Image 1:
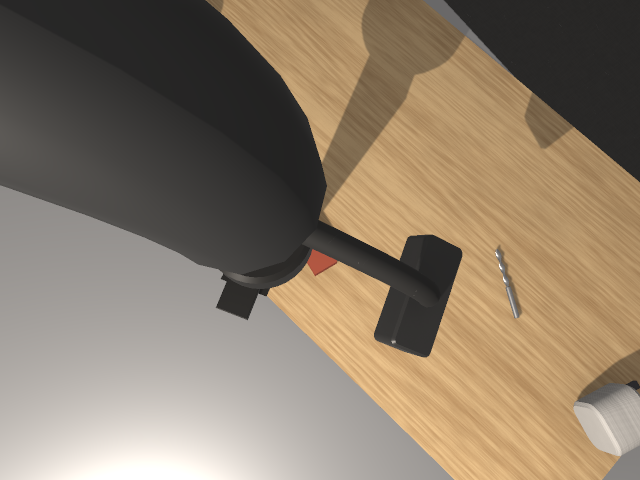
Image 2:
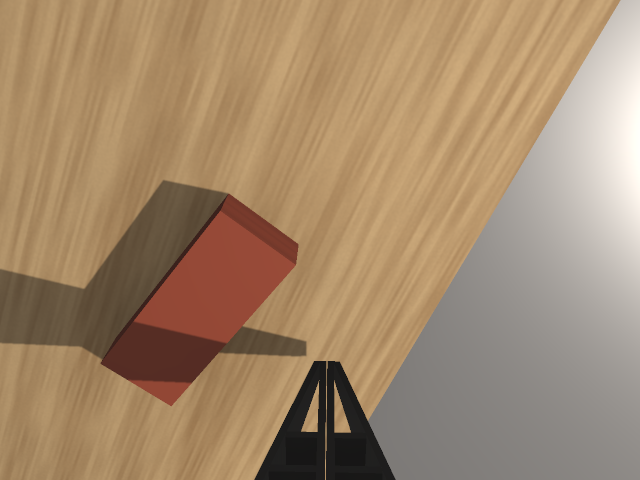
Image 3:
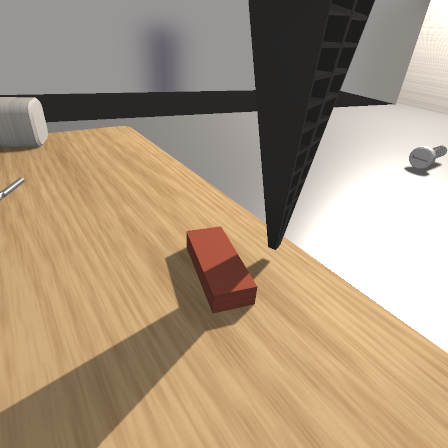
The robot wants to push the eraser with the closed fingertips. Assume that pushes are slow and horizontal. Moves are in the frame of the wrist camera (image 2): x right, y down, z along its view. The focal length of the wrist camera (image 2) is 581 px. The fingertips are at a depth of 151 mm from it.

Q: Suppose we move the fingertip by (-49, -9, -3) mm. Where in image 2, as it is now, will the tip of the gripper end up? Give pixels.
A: (135, 334)

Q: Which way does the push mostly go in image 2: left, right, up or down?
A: left

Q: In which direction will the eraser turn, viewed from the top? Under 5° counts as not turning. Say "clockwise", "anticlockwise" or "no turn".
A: clockwise

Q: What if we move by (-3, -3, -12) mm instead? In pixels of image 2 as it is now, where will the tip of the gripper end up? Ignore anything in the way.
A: (316, 368)
